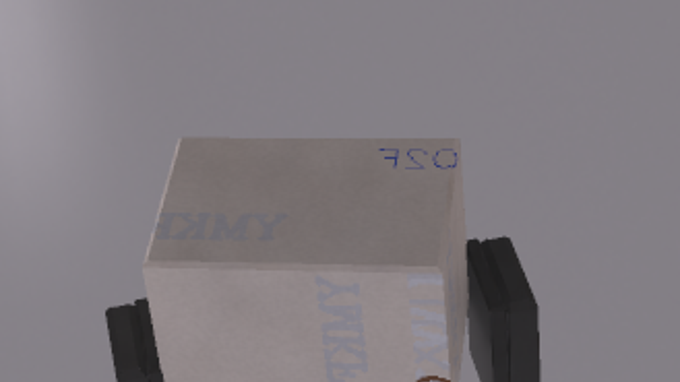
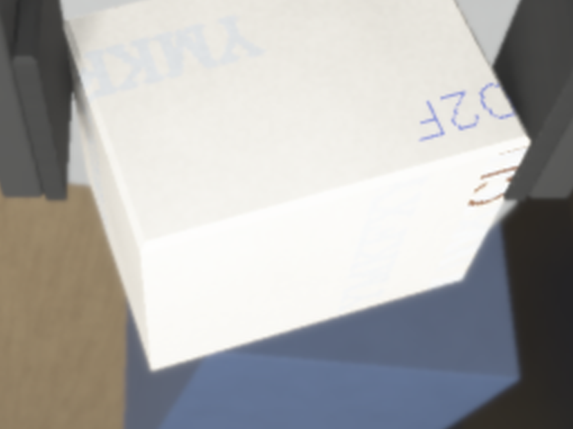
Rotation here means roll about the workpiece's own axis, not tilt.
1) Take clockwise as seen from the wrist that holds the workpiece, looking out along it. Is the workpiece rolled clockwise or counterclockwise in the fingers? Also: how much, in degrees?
Counterclockwise, 18°
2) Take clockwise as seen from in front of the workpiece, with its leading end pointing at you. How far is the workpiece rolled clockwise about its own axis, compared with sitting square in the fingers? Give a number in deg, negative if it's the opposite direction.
18
